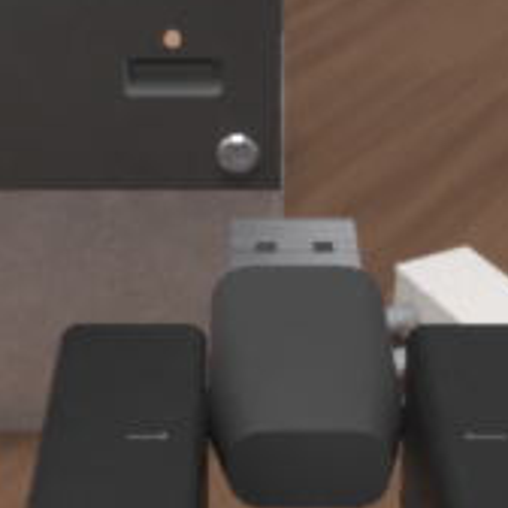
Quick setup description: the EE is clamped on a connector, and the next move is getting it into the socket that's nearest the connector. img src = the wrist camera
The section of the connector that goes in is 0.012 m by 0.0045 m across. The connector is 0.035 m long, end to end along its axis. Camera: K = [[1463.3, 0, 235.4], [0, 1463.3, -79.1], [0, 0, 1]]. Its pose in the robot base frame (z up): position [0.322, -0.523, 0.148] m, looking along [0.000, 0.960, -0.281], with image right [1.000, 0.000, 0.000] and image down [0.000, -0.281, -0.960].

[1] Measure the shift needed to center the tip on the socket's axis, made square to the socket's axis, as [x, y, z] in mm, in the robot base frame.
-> [-13.3, 0.0, -1.1]

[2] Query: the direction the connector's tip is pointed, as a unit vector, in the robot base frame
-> [0.00, 1.00, 0.00]

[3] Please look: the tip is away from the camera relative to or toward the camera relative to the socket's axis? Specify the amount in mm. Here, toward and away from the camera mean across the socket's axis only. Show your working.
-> Tip at [292, 239], socket at [173, 76]
Gap along the axis ≈ 43.6 mm
Pushed straight in, it lands at [279, 68]
Its miss has a component of 9.8 px toward the camera
Scale that way ≈ 7.42 px/mm
Offset = 9.8 / 7.42 = 1.3 mm
So: 1.3 mm toward

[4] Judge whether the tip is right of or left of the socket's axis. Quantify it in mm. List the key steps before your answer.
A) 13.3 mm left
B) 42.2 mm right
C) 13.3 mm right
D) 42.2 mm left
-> Tip at [292, 239], socket at [173, 76]
Gap along the axis ≈ 43.6 mm
Pushed straight in, it lands at [279, 68]
Its miss has a component of 106.0 px right
Scale that way ≈ 7.97 px/mm
Offset = 106.0 / 7.97 = 13.3 mm
So: C

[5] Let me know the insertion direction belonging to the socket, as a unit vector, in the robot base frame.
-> [0.00, 1.00, 0.00]

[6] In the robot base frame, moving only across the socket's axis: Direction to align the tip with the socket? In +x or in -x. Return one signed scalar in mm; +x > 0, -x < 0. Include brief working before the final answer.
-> Move right ≈ -13.3 mm, along [1.00, 0.00, -0.02]
Move away from the camera ≈ 1.3 mm, along [-0.02, 0.00, -1.00]
x: -13.3 × 1.0 + 1.3 × -0.02 = -13.3 mm
So: -13.3
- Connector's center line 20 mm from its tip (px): [300, 356]
